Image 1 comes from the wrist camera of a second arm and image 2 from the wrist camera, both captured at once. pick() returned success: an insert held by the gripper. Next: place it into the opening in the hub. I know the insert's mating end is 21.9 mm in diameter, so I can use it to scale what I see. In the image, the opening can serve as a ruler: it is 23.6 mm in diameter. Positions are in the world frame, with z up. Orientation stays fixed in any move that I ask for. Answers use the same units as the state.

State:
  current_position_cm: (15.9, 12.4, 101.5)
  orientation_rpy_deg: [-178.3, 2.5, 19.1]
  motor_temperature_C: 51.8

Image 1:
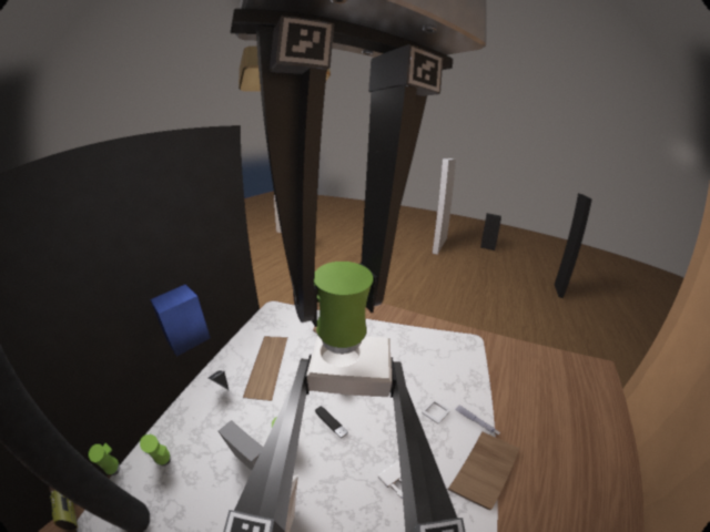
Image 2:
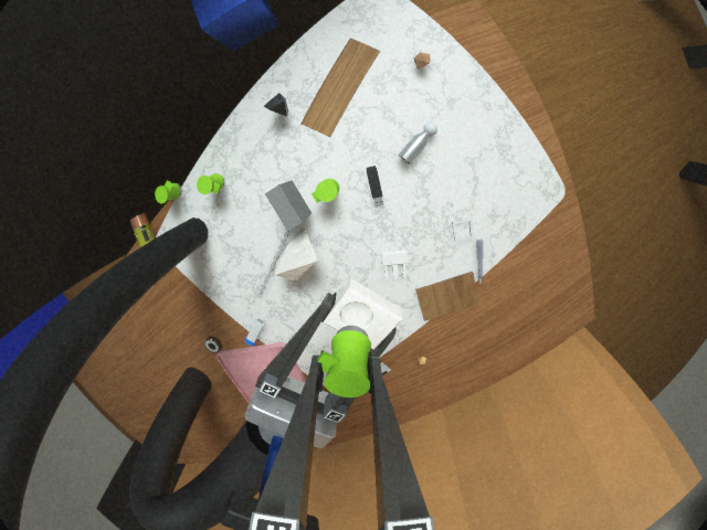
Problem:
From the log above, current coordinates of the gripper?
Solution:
(15.9, 12.4, 101.5)
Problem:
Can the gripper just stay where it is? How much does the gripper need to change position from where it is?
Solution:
(0.0, 0.0, 0.0)
